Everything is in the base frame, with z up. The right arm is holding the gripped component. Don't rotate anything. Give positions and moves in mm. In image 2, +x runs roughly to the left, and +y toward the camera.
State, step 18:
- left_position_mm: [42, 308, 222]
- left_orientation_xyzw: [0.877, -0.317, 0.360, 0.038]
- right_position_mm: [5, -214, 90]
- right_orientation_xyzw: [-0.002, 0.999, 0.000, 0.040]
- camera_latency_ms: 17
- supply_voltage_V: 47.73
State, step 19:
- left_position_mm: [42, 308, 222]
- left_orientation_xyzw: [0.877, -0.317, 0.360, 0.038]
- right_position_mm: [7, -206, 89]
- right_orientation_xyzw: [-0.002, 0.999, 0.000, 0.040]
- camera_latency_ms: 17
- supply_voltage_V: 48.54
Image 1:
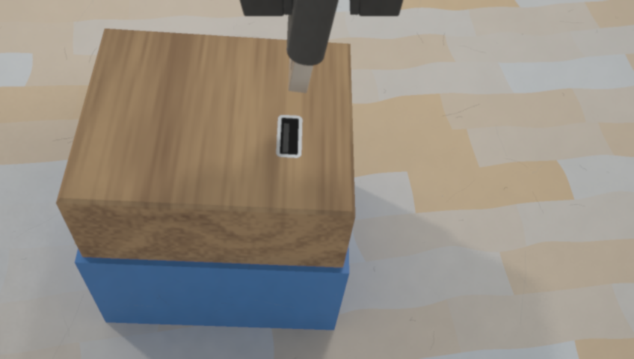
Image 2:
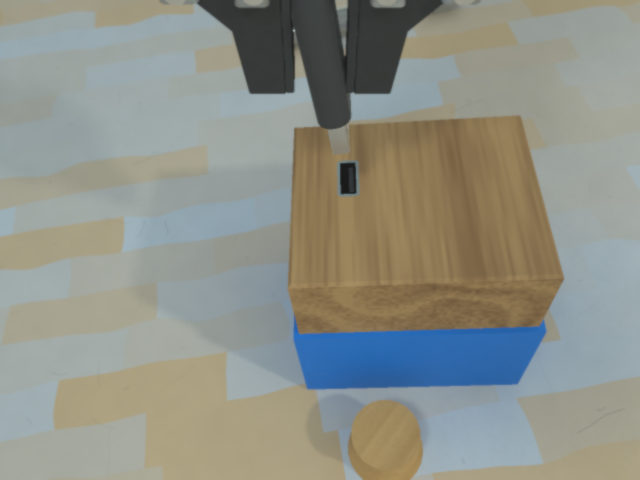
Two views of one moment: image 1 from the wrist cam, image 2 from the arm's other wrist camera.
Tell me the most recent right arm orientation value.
[-0.002, 0.999, 0.000, 0.040]
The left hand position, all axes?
[42, 308, 222]
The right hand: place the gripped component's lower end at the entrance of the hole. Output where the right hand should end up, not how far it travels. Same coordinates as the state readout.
[6, -209, 69]
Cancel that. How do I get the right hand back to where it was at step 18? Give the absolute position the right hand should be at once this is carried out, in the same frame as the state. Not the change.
[5, -214, 90]
